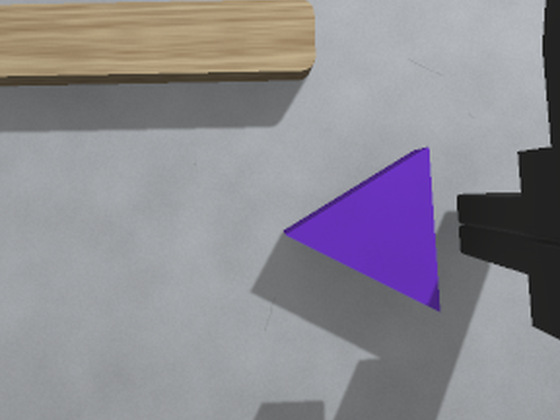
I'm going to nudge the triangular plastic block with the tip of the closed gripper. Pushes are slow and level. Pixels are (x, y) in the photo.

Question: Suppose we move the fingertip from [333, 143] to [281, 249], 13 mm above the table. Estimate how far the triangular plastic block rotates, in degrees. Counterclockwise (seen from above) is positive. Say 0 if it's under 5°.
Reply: 24
